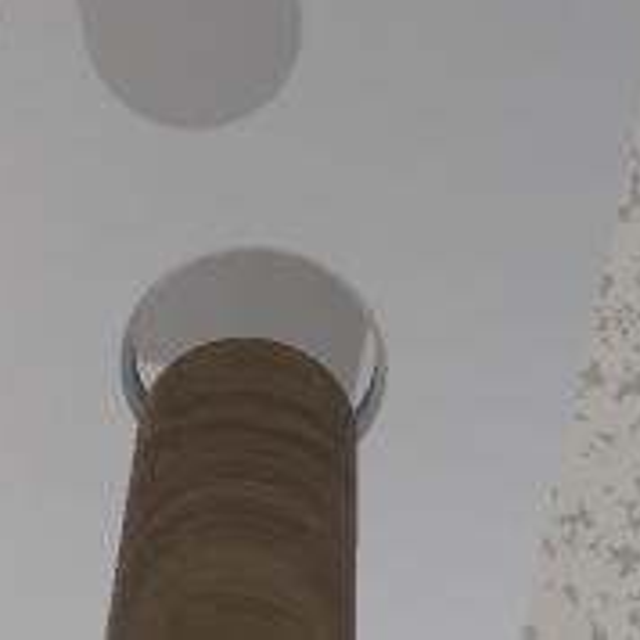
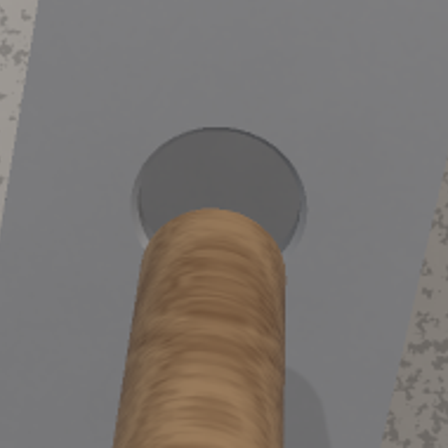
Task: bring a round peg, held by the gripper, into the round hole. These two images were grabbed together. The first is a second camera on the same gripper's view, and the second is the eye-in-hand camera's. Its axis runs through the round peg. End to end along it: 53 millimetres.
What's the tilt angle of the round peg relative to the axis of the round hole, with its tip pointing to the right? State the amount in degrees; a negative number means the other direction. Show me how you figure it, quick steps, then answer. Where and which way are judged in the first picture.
Tip at (247, 437)
10 mm back along its center line: (238, 551)
If it were straight, that would be at (239, 550)
The difference has a component of 0.8 px to the left
At about 22.91 px/mm, that's 0.8 / 22.91 = 0.0 mm
Its back end leans asin(0.0 / 10) = 0° that way
=> 0
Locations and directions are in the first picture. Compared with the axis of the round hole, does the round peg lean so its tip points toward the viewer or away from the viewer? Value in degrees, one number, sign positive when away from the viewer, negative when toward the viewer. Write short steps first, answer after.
Tip at (247, 437)
10 mm back along its center line: (238, 551)
If it were straight, that would be at (239, 550)
The difference has a component of 1.4 px away from the viewer
At about 20.47 px/mm, that's 1.4 / 20.47 = 0.1 mm
Its back end leans asin(0.1 / 10) = 1° that way, so its tip points toward the viewer
=> -1
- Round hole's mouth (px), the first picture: (253, 367)
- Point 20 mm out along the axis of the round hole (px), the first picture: (236, 584)
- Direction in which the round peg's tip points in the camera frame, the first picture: [0.05, -0.26, 0.96]
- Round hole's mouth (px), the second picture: (218, 208)
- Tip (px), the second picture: (212, 275)
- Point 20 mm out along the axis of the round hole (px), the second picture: (206, 347)
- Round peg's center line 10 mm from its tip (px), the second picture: (206, 347)
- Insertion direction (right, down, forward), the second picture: [0.06, -0.27, 0.96]
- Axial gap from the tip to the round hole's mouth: 8.7 mm
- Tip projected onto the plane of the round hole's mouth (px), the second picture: (218, 219)
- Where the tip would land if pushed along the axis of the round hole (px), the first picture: (254, 351)
